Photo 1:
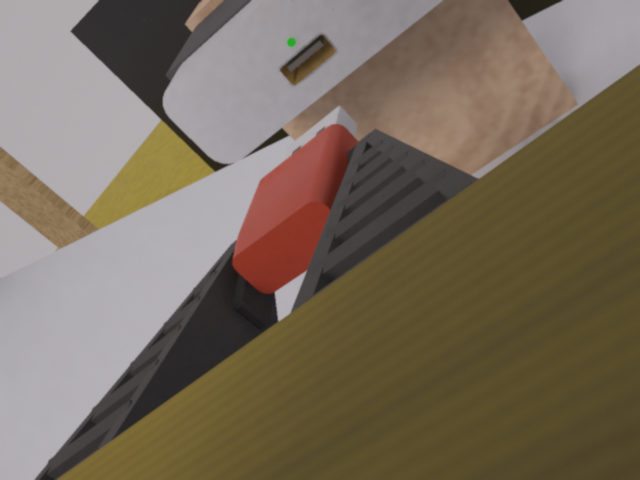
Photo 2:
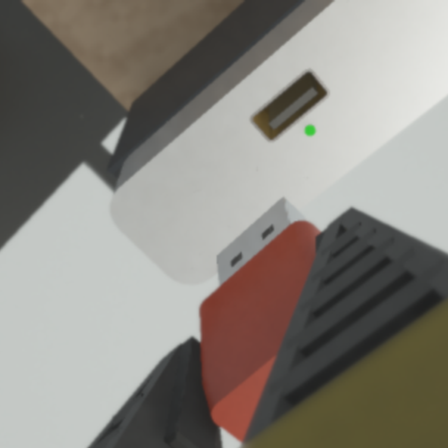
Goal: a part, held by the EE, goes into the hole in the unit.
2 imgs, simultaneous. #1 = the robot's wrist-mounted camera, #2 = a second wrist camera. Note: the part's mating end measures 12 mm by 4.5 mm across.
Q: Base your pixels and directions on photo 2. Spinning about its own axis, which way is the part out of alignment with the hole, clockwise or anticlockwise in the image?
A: It's out anticlockwise.

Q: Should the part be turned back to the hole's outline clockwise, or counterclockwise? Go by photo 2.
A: clockwise

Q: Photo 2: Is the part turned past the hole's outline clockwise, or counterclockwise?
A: counterclockwise

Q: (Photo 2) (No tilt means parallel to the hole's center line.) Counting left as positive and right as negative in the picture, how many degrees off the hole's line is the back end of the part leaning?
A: -5°

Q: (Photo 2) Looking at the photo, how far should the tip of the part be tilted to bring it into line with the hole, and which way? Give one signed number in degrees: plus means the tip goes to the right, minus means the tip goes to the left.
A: 5°

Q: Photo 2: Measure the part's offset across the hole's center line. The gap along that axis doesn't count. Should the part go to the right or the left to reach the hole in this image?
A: The right

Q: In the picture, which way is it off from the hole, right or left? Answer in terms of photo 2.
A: left

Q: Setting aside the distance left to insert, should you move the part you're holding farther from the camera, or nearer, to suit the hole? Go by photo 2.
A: Nearer
